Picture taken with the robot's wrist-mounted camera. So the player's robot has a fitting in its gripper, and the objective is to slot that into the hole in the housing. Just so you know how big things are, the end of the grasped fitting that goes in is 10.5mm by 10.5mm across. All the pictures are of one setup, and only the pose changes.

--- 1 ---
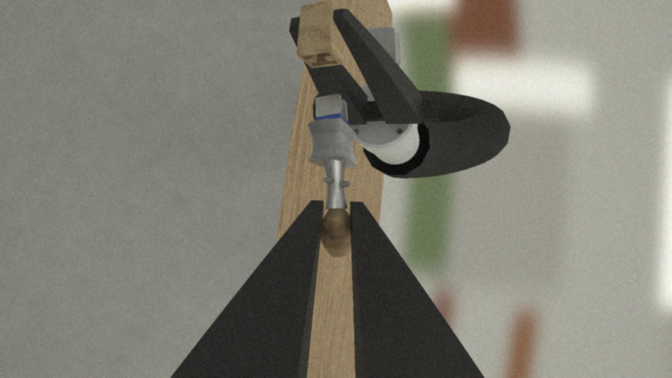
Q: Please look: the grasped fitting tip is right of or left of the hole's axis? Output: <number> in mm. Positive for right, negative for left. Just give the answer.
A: 5.2
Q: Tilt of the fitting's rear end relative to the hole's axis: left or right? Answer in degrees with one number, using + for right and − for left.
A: 4.4
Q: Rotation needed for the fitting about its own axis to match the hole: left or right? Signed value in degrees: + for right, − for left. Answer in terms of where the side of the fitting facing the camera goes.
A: -0.8
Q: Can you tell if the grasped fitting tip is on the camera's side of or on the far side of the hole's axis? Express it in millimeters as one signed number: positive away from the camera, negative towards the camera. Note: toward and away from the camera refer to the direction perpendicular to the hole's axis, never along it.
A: 12.1
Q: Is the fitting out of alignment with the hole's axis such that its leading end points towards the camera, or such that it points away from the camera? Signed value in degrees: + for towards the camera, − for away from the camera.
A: -6.9
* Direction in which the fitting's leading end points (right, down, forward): [-0.05, -0.99, 0.10]

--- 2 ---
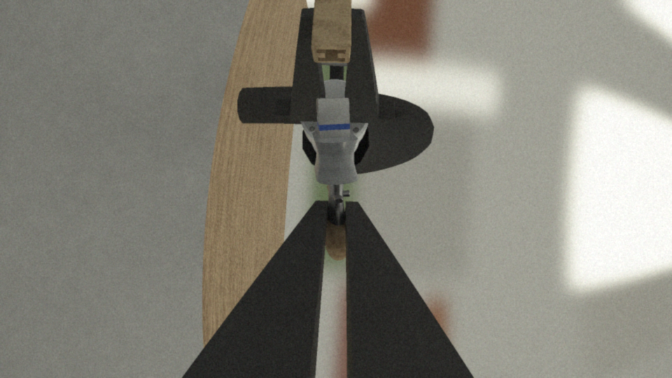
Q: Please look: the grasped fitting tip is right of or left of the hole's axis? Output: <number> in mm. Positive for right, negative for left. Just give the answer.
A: 0.9
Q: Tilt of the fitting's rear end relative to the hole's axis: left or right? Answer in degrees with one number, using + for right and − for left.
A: 4.3
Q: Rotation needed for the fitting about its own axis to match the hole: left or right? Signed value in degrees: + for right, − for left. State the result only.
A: -7.6
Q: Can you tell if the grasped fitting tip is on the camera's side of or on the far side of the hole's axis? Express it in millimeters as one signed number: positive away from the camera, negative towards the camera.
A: -5.5
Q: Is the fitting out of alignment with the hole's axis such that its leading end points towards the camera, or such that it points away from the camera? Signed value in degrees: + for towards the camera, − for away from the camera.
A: 19.3
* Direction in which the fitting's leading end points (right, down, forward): [-0.04, -0.94, -0.35]

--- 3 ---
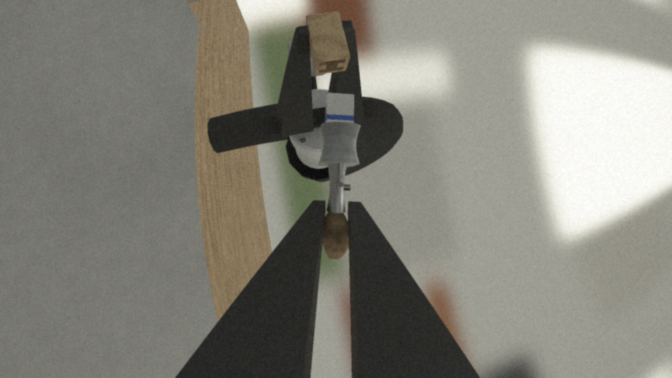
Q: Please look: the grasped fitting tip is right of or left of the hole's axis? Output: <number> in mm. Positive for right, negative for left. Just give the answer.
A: 0.4
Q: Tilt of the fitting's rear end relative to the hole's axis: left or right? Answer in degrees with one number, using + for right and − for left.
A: -13.0
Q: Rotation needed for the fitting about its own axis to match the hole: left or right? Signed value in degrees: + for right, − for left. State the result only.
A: -0.7
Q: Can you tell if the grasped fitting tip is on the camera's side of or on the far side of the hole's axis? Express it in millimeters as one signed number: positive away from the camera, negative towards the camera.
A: -2.2
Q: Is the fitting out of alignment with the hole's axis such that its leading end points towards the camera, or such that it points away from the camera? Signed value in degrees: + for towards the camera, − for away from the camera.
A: 0.2
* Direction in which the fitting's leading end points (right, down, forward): [0.03, -1.00, -0.02]

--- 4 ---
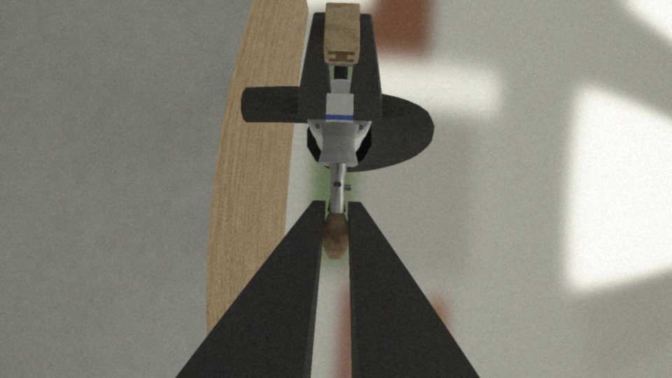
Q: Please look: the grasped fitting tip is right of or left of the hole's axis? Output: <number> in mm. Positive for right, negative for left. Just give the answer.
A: 0.0
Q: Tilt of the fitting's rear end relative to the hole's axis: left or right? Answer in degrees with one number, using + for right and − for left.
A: 0.0
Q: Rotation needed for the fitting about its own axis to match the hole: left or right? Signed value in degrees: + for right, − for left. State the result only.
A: 0.0
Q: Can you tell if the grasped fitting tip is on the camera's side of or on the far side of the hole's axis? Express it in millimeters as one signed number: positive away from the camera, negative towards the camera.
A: 0.0
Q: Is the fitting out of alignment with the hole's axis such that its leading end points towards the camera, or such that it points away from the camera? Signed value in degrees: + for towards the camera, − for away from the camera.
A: 0.0
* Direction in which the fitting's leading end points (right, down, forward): [0.03, -1.00, -0.02]

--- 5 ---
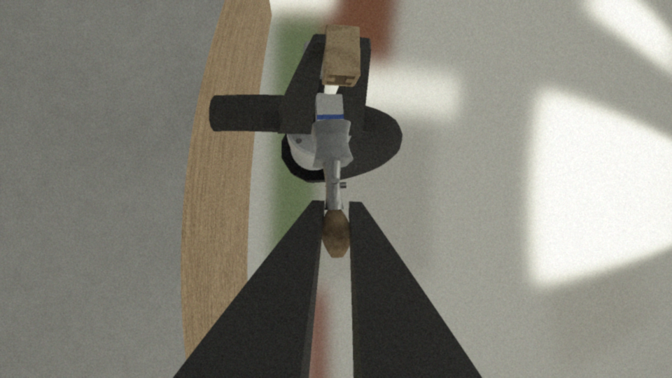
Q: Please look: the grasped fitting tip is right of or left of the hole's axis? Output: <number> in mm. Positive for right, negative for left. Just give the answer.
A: -5.1
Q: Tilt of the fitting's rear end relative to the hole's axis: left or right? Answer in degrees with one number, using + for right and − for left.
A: 3.9
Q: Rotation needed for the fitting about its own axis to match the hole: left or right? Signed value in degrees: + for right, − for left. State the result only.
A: 0.8
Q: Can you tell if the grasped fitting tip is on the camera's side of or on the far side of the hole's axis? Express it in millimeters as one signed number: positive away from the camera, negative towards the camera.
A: -0.2
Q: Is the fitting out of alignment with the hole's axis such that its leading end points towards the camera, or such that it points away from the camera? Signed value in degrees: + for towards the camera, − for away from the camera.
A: -3.6
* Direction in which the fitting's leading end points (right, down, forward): [-0.06, -1.00, 0.06]

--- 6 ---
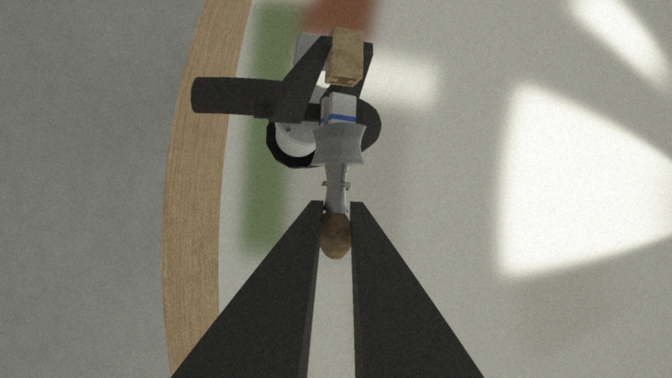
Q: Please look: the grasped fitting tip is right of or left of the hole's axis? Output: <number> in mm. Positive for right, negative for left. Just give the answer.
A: -1.5
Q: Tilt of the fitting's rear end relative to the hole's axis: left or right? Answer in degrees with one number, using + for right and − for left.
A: 1.0
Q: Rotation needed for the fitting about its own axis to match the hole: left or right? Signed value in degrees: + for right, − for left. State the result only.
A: -13.6
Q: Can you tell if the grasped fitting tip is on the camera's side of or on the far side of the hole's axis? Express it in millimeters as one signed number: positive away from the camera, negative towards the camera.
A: -12.5
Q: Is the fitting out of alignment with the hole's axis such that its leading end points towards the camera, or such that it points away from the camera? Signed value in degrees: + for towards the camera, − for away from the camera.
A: -2.1
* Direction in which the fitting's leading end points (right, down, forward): [0.03, -1.00, -0.02]

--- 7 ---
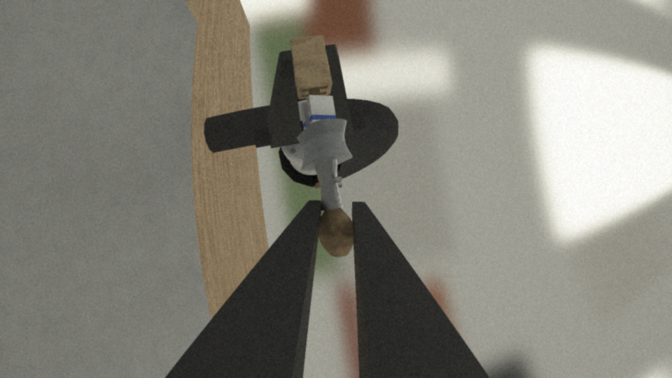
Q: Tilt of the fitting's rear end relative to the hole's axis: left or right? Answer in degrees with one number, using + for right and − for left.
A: -1.4
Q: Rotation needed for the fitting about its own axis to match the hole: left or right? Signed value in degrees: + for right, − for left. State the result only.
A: -21.3
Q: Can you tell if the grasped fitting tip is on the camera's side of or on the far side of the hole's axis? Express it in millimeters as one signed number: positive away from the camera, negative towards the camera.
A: -2.0
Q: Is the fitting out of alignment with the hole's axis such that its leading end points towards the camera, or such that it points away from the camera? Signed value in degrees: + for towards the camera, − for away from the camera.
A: -5.0
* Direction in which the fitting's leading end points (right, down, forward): [-0.15, -0.99, 0.07]

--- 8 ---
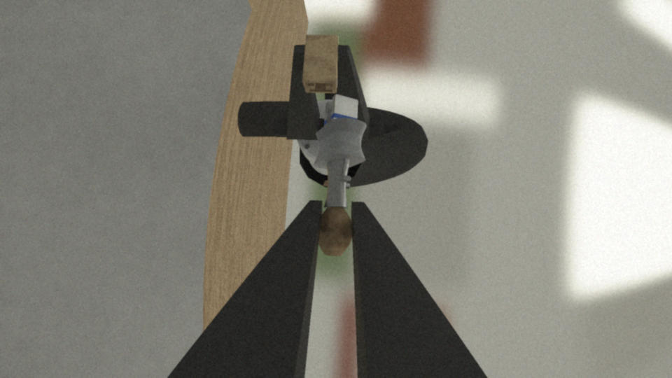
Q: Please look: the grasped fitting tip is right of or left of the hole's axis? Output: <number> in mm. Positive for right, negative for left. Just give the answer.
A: 9.7
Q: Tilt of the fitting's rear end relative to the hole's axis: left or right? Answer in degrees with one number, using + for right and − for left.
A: -1.8
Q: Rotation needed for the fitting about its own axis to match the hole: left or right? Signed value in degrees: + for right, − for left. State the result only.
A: -24.5
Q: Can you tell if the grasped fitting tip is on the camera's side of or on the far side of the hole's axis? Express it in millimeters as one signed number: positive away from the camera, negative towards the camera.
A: -2.2
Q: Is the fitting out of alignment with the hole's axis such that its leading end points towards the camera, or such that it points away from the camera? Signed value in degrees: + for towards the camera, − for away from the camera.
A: -7.6
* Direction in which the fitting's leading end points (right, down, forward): [0.06, -0.99, 0.15]
